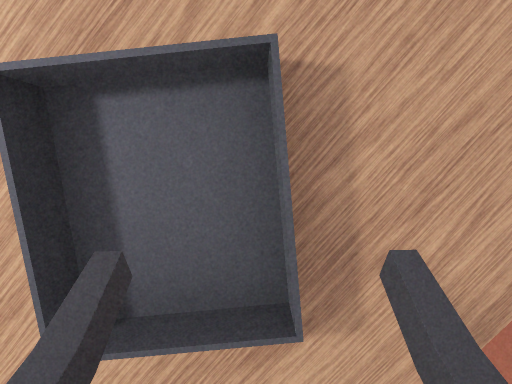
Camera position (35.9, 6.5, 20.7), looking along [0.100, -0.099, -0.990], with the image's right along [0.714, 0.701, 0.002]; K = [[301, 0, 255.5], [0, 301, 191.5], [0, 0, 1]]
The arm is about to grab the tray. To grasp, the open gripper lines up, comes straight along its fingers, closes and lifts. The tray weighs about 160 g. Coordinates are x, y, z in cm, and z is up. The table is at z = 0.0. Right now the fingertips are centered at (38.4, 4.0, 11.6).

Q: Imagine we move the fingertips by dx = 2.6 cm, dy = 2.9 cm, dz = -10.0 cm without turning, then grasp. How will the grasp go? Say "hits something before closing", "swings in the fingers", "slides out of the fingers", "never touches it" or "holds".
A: holds
